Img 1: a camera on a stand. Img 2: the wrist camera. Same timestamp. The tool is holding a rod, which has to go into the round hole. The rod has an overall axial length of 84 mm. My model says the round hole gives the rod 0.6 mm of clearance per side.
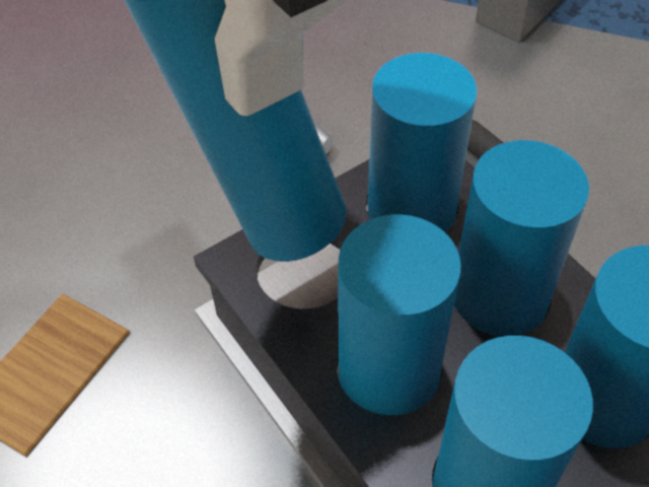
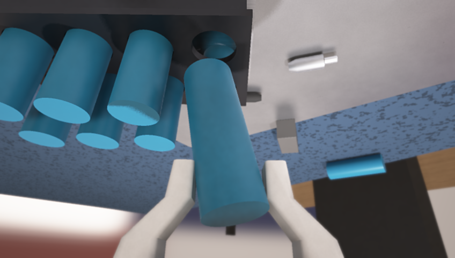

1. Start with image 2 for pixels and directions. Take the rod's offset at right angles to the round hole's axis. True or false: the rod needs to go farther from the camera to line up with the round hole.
True
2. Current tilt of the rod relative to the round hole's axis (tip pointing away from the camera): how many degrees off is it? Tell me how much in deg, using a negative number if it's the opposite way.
11.0
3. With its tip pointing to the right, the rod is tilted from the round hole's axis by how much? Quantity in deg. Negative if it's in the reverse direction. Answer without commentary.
-12.0
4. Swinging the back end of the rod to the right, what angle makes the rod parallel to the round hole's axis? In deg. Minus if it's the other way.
-12.0
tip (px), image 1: (296, 222)
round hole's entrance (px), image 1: (304, 267)
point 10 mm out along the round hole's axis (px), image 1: (303, 248)
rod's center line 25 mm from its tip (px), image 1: (268, 159)
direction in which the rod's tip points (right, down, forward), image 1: [0.28, 0.65, 0.71]
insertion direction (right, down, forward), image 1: [0.02, 0.59, 0.80]
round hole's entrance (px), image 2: (213, 48)
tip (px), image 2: (207, 78)
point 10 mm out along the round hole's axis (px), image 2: (212, 60)
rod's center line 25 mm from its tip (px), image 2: (214, 108)
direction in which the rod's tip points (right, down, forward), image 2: [-0.18, -0.79, 0.58]
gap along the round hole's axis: 26.5 mm
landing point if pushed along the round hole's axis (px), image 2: (211, 45)
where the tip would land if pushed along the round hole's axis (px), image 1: (300, 274)
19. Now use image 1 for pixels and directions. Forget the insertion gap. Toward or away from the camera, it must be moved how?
Away from the camera
